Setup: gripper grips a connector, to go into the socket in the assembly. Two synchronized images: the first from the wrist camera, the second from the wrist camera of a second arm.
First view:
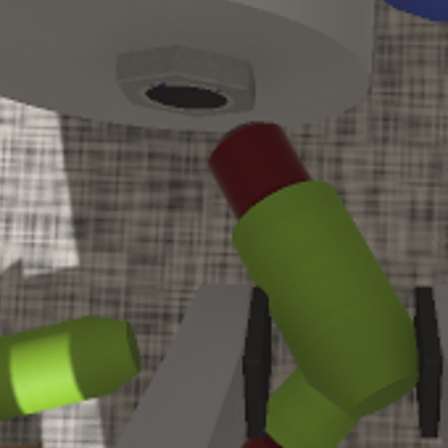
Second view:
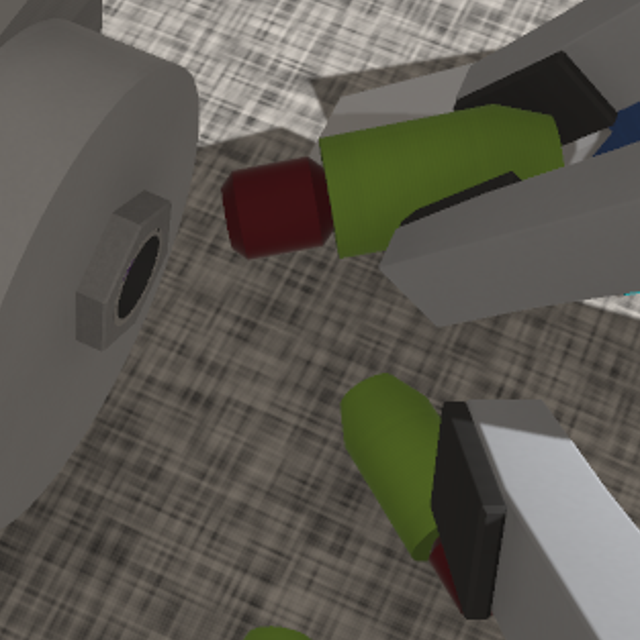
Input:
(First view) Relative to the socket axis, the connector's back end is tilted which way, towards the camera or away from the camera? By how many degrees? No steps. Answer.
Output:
towards, 20°
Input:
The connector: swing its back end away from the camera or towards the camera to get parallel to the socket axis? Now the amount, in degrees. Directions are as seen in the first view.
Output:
away, 20°
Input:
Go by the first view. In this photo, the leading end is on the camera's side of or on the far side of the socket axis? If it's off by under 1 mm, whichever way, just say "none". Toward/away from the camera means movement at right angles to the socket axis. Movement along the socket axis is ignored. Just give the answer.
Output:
camera's side
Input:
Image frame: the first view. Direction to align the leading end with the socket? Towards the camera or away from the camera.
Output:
away
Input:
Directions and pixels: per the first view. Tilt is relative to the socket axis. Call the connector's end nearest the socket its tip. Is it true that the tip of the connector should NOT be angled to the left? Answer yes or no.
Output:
yes
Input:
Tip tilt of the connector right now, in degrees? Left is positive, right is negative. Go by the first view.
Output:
+28°
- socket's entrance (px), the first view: (186,97)
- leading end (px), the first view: (241,140)
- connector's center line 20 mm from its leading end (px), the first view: (302,250)
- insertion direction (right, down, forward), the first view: [0.06, -0.99, 0.12]
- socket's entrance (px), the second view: (138,277)
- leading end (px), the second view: (226,218)
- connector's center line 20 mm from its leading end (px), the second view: (373,190)
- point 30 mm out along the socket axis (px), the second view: (336,364)
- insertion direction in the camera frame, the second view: [-0.89, -0.41, 0.22]
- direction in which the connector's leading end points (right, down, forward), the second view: [-0.98, 0.17, 0.14]
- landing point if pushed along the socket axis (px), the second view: (172,195)
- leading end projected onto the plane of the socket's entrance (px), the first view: (245,86)
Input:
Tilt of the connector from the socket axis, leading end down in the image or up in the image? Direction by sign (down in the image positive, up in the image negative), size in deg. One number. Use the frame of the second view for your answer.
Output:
34
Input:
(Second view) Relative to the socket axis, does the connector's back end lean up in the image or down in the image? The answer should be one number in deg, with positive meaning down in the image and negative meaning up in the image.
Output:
-34
